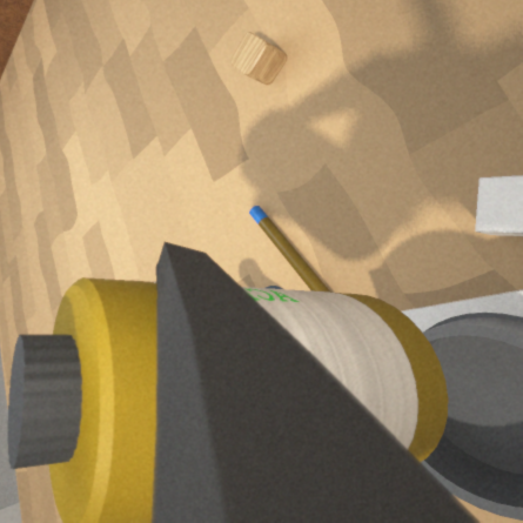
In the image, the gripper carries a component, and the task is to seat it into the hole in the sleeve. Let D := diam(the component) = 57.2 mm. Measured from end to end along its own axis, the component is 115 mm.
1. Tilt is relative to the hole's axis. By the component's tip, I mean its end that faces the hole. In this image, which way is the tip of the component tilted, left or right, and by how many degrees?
Right, 15 degrees

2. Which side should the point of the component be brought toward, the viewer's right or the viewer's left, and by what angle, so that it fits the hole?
The viewer's left, 15°

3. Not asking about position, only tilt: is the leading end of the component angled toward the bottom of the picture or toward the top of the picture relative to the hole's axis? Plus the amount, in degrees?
down, 4°

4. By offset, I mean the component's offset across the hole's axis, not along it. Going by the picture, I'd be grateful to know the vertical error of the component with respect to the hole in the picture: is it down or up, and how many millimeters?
Up, 18.8 mm

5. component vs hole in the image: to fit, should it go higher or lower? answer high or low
low
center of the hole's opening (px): [481, 416]
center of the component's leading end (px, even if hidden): [360, 376]
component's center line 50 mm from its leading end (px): [244, 383]
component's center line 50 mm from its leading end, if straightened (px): [280, 410]
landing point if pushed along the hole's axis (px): [409, 355]
